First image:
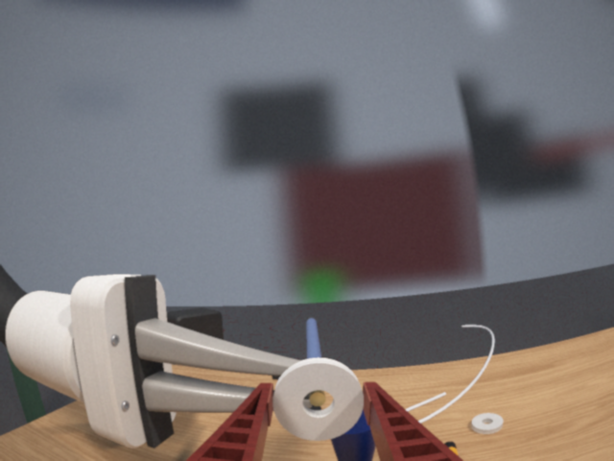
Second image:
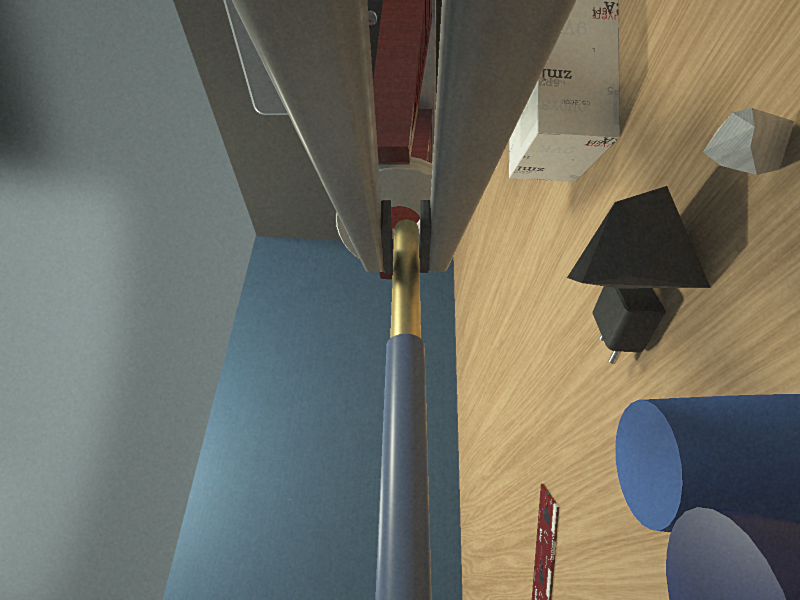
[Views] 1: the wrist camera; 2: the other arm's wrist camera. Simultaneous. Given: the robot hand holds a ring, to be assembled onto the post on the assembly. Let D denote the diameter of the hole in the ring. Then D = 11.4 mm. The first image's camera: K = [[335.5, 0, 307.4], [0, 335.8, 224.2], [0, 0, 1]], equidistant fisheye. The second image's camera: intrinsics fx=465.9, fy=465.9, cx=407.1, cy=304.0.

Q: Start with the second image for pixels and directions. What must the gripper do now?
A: It's lined up and straight, so guide it straight on.
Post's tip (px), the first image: (317, 399)
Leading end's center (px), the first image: (317, 397)
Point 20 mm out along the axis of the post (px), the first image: (319, 425)
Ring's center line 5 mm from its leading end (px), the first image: (318, 403)
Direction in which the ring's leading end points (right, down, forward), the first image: [-0.01, 0.06, 1.00]
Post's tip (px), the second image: (406, 229)
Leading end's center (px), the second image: (399, 224)
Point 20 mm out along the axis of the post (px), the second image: (406, 185)
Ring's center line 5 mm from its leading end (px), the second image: (399, 213)
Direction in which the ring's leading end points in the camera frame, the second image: [-0.01, 0.73, -0.69]
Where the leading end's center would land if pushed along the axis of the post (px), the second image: (399, 229)
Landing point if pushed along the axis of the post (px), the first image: (317, 395)

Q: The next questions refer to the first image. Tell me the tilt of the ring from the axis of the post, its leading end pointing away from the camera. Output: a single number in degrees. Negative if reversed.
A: 0
